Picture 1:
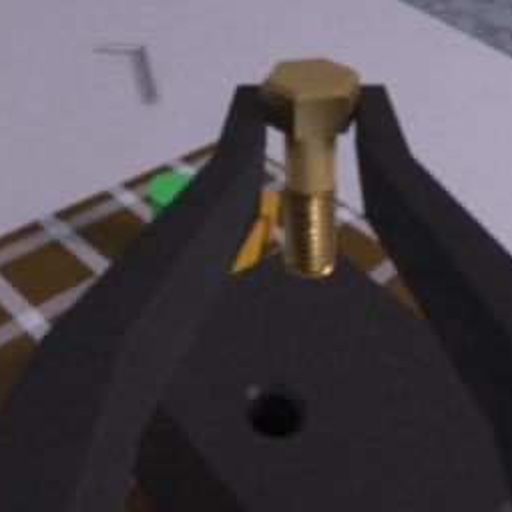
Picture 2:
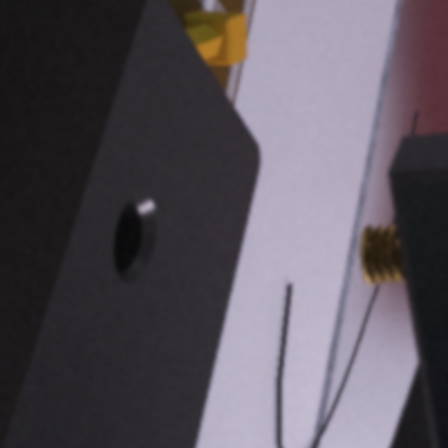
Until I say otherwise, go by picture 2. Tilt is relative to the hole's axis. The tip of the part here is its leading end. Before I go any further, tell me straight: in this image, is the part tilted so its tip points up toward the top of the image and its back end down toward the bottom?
No

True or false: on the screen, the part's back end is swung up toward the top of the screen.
True

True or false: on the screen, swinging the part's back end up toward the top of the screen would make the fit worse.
True

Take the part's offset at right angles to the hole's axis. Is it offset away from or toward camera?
Away

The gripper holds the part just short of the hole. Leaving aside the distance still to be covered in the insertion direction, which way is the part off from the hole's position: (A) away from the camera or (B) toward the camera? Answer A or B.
A

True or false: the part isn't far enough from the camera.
False
